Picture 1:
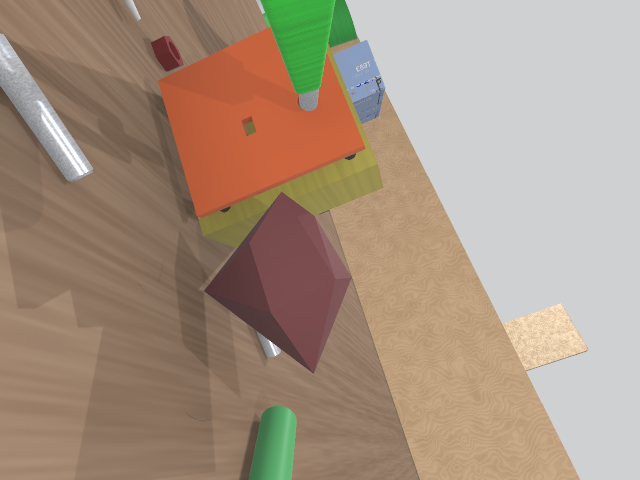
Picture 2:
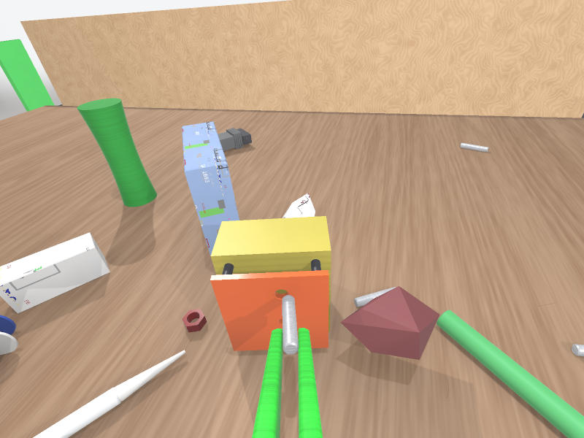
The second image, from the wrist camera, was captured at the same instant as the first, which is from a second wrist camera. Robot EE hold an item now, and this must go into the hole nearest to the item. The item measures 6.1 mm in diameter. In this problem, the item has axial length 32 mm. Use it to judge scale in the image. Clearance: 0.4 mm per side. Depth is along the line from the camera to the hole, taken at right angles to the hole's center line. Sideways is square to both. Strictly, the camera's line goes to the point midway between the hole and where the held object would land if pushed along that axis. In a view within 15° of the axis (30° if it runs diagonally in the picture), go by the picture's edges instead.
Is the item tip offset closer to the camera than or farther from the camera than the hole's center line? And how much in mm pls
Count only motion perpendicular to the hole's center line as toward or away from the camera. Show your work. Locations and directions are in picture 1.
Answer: Picture 1: tip at (308, 103), hole at (306, 100)
Picture 2: tip at (288, 299), hole at (281, 294)
Let g be the gap along the axis, d the offset away from picture 1's camera, and s the offset to the right in picture 1
s ≈ 0.1 mm
In picture 1 it looks -1.1 mm out along the axis: 0.52 g + 0.86 d = -1.1
In picture 2 it looks 2.3 mm out along the axis: 0.77 g + 0.13 d - 0.63 s = 2.3
Solving: g = 3.7 mm, d = -3.5 mm
=> 3.5 mm closer

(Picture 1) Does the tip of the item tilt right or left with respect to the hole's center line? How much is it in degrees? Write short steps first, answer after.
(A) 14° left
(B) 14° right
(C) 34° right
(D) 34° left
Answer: Tip at (308, 103)
10 mm back along its center line: (309, 86)
If it were straight, that would be at (300, 87)
The difference has a component of 8.0 px right
At about 3.29 px/mm, that's 8.0 / 3.29 = 2.4 mm
Its back end leans asin(2.4 / 10) = 14° that way, so its tip points left
=> A
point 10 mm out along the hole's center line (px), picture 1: (298, 85)
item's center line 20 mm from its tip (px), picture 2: (289, 328)
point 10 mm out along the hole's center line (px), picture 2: (280, 311)
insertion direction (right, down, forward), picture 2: [0.00, -0.60, 0.80]
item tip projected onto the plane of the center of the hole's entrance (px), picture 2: (288, 293)
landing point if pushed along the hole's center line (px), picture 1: (311, 108)
